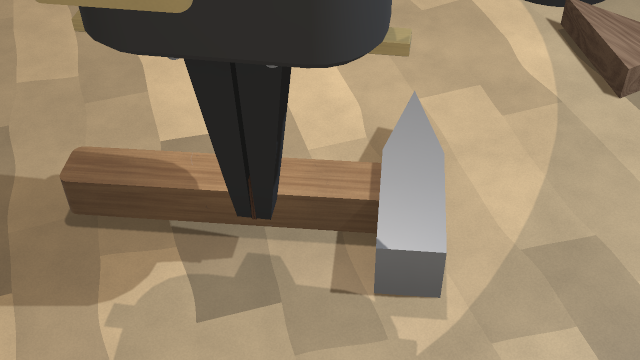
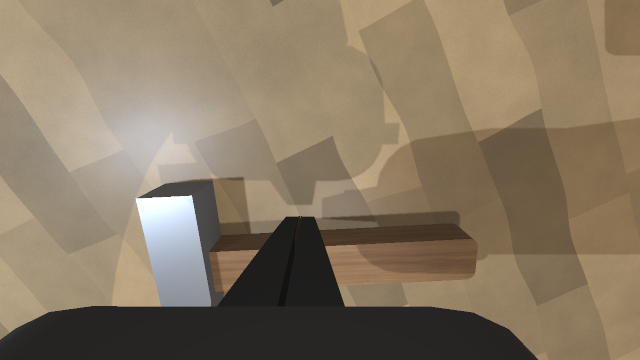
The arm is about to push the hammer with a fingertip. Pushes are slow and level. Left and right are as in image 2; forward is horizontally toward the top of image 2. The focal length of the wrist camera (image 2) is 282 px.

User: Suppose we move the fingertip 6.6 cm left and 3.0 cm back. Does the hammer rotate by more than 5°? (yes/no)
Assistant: no

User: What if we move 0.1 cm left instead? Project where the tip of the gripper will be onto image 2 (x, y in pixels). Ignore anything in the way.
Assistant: (298, 226)
